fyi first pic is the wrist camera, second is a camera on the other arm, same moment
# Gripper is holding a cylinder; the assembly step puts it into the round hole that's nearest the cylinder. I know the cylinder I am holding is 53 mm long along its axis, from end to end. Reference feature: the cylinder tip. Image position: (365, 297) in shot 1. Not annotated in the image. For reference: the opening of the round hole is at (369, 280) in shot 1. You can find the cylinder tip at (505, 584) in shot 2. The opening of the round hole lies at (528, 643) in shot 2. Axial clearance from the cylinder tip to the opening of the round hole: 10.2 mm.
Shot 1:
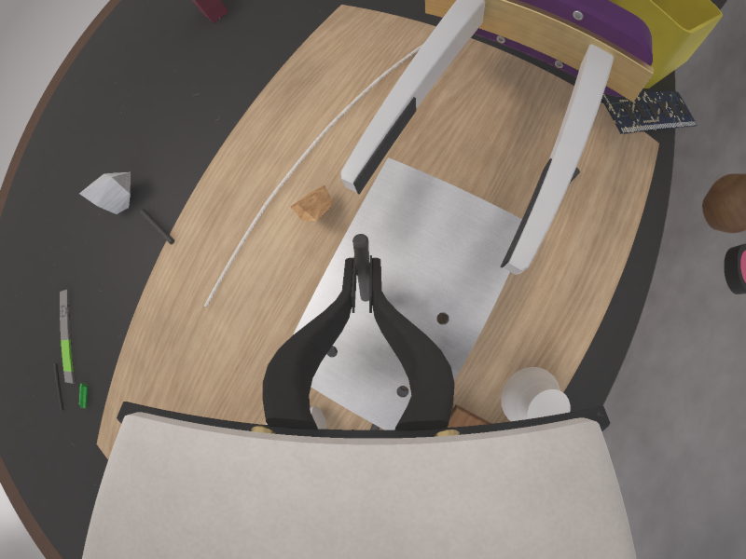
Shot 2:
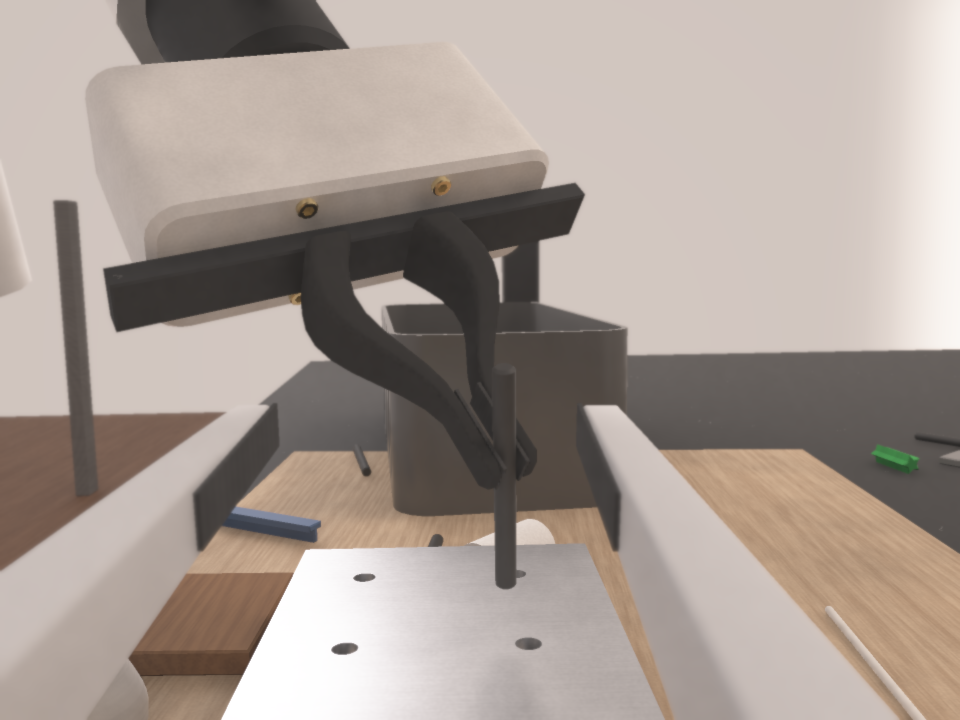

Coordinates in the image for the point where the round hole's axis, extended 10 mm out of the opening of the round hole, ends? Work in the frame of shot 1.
(365, 277)

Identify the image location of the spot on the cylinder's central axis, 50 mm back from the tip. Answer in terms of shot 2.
(503, 381)

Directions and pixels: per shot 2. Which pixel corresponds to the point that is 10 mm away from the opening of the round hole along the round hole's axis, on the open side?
(528, 598)

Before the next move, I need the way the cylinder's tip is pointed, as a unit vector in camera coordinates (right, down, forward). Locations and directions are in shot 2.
[0.02, 0.91, 0.42]

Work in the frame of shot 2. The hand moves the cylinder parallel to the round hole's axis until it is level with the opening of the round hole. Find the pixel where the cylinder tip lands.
(506, 628)

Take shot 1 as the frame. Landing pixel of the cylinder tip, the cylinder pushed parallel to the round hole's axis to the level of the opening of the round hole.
(369, 298)

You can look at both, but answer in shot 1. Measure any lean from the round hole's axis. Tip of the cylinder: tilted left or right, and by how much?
Left by 9°

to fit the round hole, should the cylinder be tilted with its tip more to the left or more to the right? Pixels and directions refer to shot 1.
right

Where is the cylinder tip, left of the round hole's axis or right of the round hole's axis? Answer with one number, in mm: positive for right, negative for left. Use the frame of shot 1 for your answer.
0.2

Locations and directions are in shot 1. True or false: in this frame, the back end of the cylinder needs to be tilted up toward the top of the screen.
False

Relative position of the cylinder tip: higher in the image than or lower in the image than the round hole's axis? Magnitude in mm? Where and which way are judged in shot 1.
Lower, 8.6 mm

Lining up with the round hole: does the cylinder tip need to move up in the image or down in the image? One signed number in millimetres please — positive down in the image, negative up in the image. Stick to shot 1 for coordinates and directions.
-8.6

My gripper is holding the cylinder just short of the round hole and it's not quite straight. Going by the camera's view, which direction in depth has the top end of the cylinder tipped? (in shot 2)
Toward the camera

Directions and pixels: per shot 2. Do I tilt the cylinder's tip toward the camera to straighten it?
Yes.

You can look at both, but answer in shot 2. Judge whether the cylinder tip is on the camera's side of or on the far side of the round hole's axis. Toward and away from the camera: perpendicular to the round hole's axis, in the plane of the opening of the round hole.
Far side

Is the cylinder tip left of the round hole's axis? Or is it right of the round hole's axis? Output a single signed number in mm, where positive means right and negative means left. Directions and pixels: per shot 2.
-4.8
